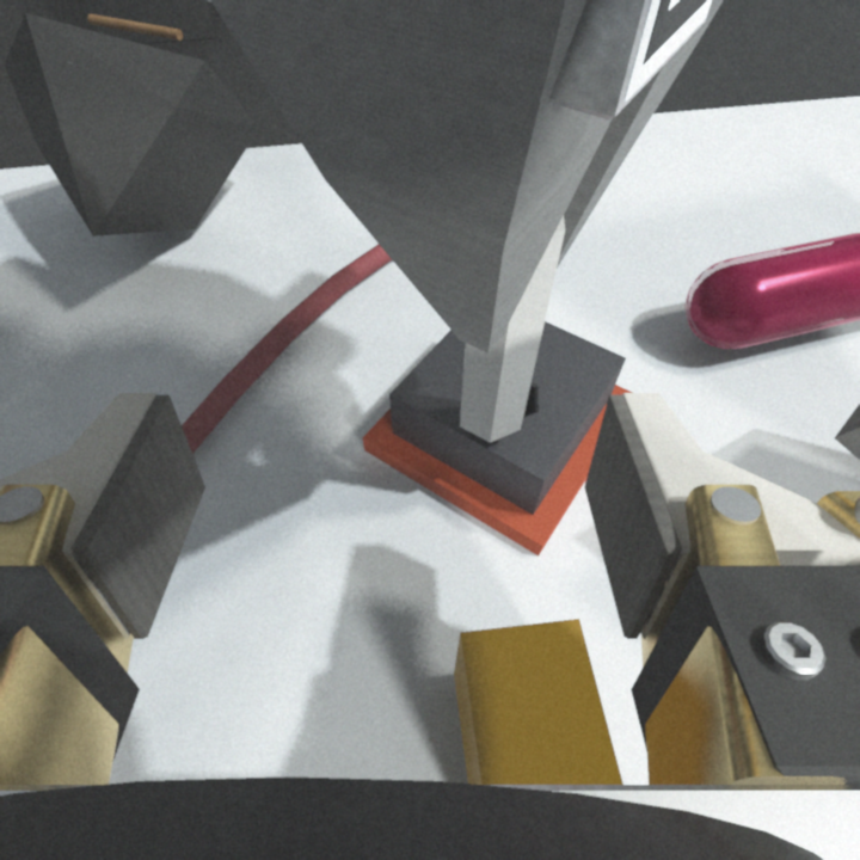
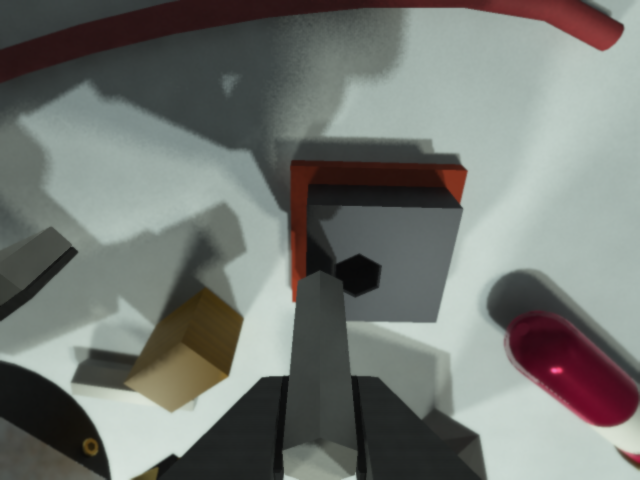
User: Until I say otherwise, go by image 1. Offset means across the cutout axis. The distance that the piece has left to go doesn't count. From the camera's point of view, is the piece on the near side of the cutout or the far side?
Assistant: The near side.
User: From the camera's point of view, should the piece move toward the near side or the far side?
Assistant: Toward the far side.
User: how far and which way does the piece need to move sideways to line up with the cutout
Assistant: 3 mm right
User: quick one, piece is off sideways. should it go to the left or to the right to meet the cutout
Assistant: to the right
